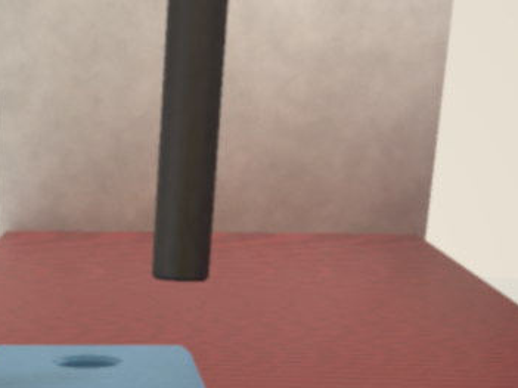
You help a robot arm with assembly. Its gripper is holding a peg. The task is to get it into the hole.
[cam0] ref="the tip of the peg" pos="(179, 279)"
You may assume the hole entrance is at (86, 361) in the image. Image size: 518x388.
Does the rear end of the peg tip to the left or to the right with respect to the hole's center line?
right

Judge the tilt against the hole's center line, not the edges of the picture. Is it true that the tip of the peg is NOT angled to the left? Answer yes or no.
no
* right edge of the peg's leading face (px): (208, 281)
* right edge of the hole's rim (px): (117, 361)
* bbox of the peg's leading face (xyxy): [151, 277, 208, 282]
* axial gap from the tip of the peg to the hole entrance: 8 mm
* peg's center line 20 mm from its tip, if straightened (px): (183, 58)
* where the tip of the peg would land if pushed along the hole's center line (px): (178, 361)
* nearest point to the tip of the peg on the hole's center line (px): (86, 279)
